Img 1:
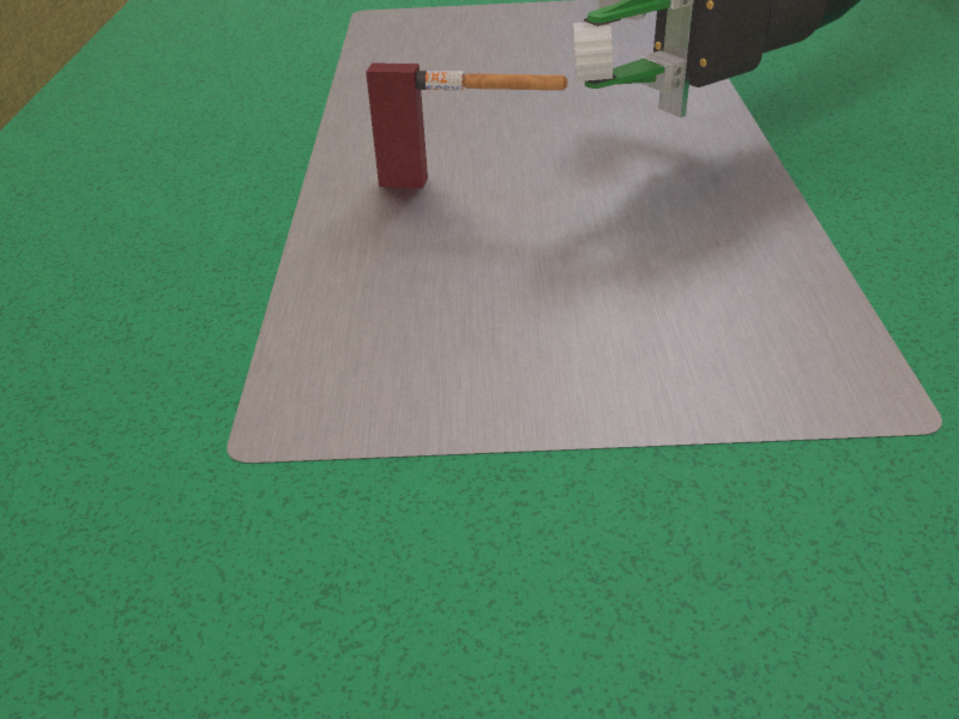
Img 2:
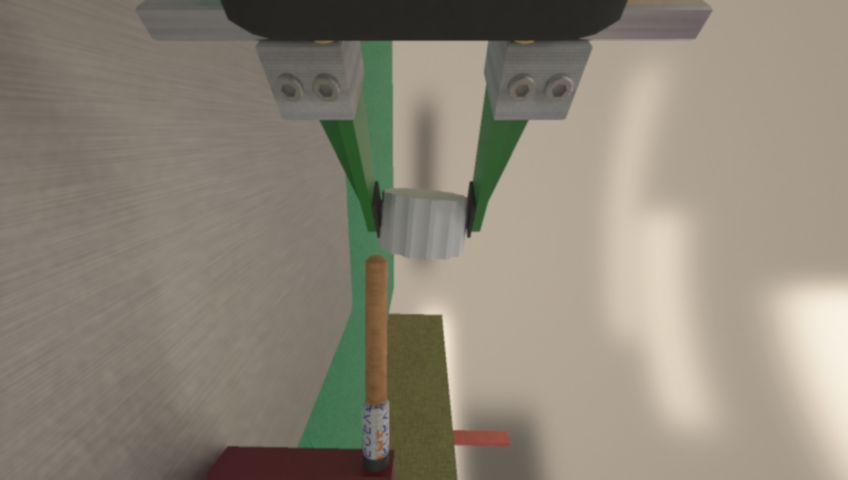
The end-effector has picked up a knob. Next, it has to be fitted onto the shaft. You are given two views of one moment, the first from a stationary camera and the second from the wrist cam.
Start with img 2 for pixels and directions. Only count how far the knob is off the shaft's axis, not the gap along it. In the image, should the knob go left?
Yes
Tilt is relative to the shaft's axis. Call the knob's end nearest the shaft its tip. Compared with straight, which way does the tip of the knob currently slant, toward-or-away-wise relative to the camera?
Away from the camera
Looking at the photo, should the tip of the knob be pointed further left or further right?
It should be pointed further right.
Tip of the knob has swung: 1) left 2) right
1
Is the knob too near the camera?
Yes
